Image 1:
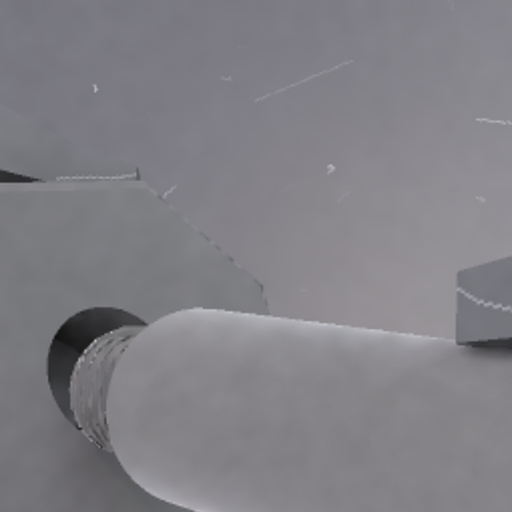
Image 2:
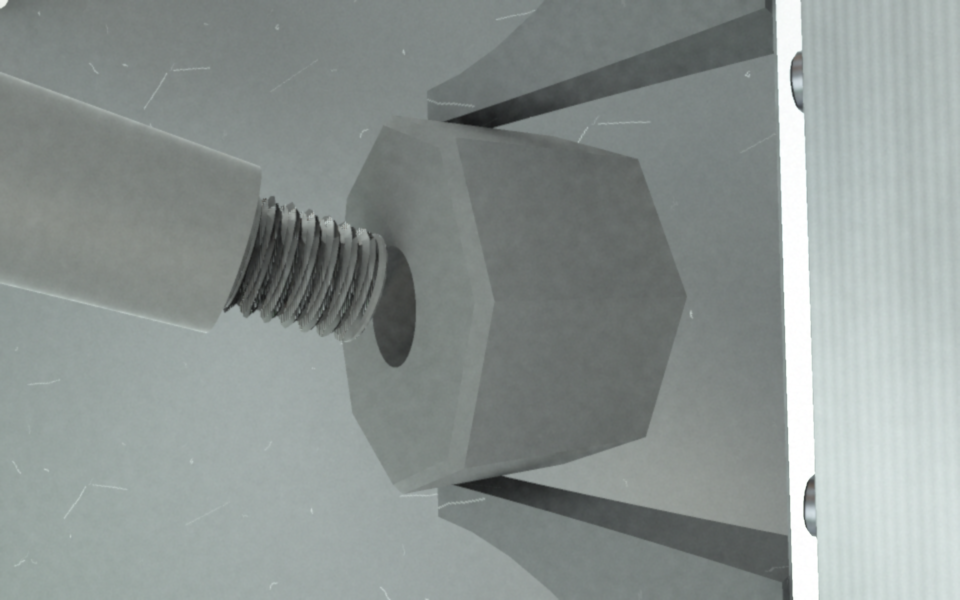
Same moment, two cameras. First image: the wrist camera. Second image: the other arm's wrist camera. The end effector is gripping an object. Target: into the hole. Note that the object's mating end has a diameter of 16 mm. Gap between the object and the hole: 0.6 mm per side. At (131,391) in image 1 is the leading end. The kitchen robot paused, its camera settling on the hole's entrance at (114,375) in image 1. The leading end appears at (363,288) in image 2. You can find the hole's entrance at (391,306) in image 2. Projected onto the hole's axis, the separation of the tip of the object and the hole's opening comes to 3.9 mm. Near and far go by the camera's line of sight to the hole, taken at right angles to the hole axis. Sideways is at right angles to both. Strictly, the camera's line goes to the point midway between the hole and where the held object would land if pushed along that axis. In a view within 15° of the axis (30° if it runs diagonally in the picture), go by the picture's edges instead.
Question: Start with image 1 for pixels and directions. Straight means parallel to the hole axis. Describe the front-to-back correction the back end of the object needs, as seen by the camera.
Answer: Leaning away from the camera
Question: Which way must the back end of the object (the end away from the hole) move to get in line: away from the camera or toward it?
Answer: Away from the camera
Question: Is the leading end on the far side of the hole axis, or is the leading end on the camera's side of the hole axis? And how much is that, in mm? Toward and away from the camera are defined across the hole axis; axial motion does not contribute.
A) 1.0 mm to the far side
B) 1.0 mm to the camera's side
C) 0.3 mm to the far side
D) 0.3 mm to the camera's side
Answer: B
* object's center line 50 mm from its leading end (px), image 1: (369,447)
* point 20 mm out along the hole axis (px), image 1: (205,342)
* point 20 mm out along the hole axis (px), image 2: (241,311)
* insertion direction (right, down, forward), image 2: [0.88, -0.02, 0.48]
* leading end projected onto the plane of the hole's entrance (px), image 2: (390,288)
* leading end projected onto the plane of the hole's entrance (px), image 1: (115,397)
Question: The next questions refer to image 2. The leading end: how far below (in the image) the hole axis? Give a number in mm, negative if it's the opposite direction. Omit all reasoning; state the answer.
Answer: -2.6
